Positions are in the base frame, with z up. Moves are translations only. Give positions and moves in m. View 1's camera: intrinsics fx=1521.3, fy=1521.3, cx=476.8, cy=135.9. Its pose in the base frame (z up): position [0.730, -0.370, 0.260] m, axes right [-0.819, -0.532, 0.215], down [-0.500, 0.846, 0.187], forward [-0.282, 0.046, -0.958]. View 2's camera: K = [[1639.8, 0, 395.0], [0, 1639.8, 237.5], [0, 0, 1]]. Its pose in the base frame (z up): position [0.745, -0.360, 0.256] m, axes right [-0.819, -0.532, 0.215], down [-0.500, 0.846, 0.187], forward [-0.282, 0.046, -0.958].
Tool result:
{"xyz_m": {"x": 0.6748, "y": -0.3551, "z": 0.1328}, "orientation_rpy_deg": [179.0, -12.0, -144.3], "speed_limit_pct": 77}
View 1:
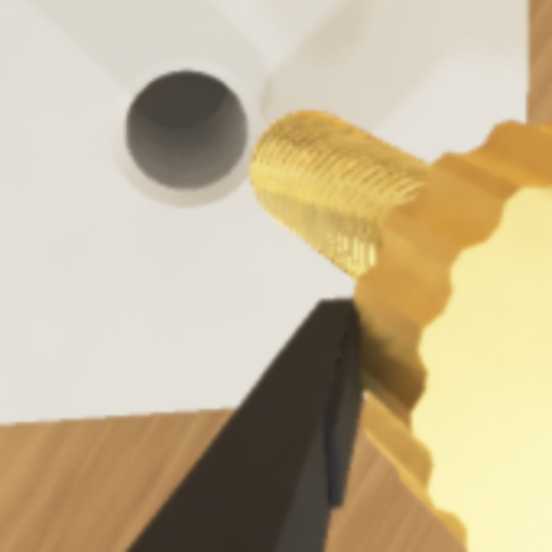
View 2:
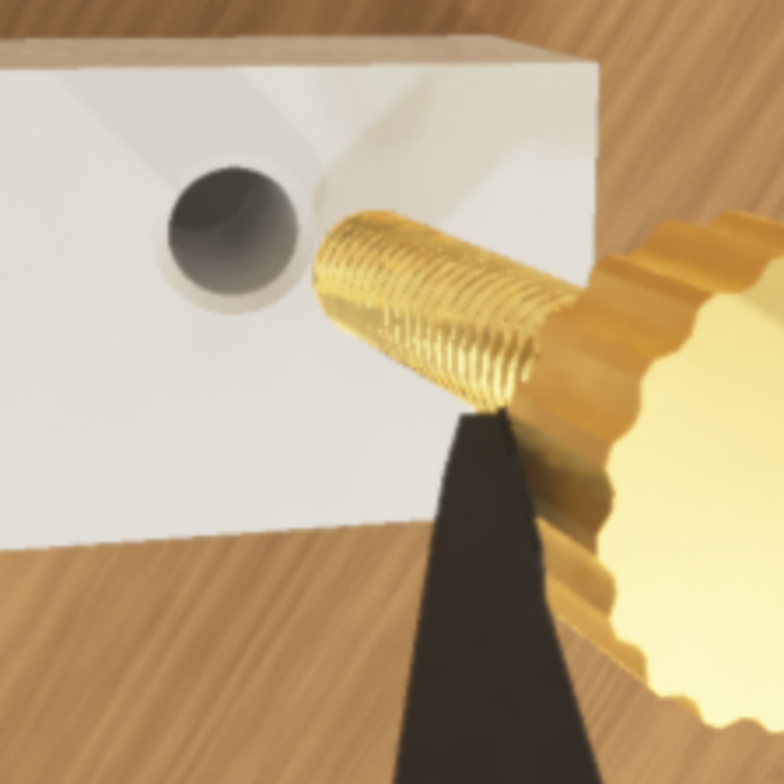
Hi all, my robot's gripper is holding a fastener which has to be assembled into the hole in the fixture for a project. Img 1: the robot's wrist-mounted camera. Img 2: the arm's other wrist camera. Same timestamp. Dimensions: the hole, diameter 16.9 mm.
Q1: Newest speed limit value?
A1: 77%
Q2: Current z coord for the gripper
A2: 0.1328 m
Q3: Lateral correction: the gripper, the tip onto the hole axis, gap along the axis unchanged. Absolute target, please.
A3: {"x": 0.6885, "y": -0.3493, "z": 0.1328}
